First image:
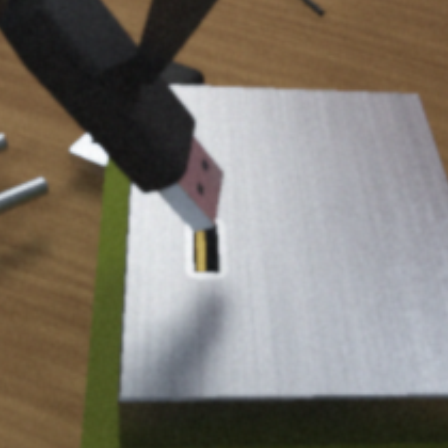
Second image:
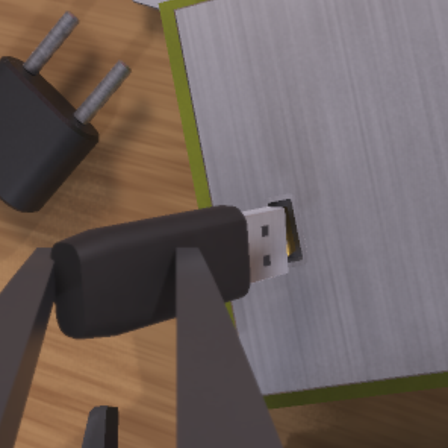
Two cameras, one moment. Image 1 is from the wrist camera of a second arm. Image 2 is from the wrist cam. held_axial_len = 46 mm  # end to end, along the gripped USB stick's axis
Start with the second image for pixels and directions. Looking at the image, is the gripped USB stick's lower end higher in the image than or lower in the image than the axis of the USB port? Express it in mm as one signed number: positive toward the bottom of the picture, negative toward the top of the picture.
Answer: +0.9
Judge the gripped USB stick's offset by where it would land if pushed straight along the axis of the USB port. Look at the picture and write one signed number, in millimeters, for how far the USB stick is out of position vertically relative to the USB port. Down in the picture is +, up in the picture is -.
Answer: +0.9 mm
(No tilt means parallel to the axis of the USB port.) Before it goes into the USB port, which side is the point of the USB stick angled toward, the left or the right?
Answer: It's angled toward the right.
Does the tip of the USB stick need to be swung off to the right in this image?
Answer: No.
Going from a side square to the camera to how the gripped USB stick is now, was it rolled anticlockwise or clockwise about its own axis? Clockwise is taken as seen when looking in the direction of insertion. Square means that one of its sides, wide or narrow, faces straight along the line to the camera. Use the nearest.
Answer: Clockwise
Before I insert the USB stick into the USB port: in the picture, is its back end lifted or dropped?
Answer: Dropped
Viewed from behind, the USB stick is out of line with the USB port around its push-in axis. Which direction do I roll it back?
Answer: Counterclockwise
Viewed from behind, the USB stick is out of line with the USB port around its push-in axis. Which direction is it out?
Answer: Clockwise
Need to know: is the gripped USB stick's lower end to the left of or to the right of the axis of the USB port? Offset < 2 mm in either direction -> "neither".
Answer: neither
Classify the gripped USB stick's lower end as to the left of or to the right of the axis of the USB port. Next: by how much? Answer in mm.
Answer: Right, 0.2 mm
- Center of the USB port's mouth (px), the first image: (206, 247)
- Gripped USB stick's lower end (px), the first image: (209, 202)
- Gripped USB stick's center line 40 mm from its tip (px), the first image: (56, 23)
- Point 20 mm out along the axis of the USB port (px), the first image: (212, 159)
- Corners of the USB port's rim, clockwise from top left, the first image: (191, 222), (218, 223), (221, 273), (192, 273)
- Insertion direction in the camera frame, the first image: [-0.10, 0.74, 0.66]
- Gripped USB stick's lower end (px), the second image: (277, 239)
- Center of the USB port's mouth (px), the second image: (285, 231)
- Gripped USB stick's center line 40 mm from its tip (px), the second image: (99, 283)
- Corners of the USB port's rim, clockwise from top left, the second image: (267, 203), (291, 198), (303, 260), (279, 264)
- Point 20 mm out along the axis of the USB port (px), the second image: (270, 237)
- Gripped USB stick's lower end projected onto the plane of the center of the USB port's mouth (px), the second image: (286, 235)
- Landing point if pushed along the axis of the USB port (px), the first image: (206, 251)
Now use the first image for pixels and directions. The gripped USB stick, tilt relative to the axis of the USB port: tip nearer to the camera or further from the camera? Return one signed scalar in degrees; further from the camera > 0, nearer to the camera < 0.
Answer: +3
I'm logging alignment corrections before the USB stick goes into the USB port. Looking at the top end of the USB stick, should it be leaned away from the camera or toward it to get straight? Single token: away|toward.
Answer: away
